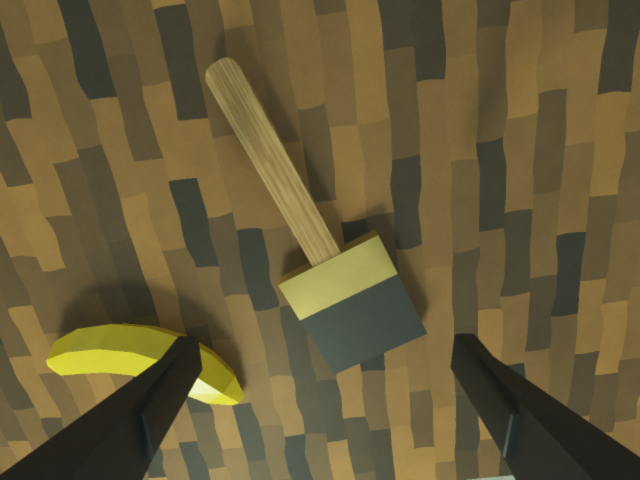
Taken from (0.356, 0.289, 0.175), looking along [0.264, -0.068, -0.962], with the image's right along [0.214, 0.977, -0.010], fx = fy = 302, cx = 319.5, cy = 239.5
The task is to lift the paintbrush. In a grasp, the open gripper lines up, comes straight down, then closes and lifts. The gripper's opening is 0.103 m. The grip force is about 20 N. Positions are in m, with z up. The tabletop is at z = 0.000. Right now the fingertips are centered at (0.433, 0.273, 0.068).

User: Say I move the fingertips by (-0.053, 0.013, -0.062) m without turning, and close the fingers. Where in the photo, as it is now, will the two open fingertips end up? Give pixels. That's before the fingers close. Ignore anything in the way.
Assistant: (236, 198) and (420, 196)

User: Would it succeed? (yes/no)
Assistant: yes
